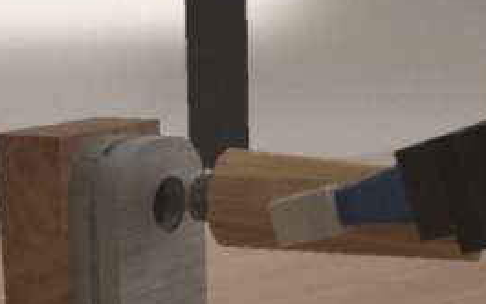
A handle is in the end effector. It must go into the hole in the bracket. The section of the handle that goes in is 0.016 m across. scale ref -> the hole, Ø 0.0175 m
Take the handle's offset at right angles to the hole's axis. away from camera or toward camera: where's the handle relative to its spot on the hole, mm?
away from camera, 4.1 mm
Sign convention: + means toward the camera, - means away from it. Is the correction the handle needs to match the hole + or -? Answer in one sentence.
The correction is +.
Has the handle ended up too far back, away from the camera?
Yes
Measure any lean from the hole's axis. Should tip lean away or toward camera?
away
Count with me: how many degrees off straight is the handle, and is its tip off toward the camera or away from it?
5 degrees, toward the camera.
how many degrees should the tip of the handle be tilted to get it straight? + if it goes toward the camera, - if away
-5°
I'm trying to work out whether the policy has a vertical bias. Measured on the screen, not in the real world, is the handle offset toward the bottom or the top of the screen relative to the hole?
Top
